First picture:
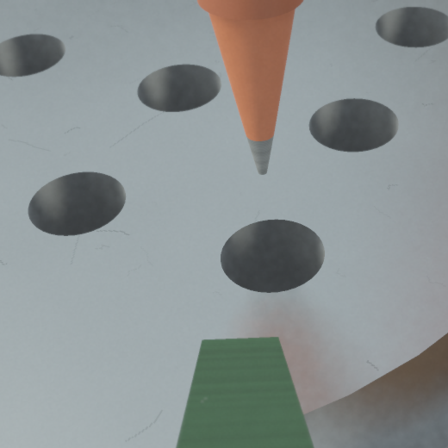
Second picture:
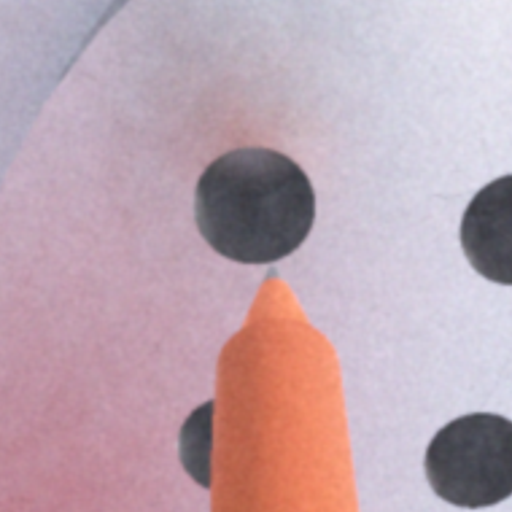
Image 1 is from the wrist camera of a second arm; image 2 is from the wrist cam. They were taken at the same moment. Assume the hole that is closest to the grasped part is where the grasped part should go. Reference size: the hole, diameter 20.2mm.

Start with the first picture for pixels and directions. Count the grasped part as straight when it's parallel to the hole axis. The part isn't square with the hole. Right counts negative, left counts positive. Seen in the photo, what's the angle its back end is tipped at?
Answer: -1.9°
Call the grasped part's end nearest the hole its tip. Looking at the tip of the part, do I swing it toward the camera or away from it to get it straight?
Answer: Away
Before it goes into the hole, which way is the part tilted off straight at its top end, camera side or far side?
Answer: Far side
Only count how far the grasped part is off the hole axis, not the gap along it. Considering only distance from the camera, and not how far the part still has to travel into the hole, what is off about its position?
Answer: It is too far from the camera
